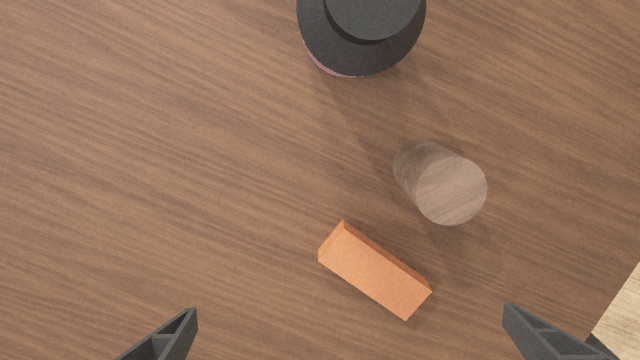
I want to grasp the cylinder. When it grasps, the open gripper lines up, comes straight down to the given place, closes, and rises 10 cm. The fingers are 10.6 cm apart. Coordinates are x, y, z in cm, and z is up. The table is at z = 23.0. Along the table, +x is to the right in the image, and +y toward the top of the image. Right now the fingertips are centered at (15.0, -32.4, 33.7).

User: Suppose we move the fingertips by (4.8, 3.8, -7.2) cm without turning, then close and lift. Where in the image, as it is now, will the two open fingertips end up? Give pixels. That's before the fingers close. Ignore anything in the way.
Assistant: (330, 166) and (542, 163)

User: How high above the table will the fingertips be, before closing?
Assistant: 3.6 cm

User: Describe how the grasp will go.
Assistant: It's held firmly, and lifts cleanly.

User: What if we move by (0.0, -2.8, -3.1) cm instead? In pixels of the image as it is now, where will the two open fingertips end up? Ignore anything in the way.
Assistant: (223, 332) and (463, 328)

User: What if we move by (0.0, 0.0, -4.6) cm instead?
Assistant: (226, 260) and (457, 257)
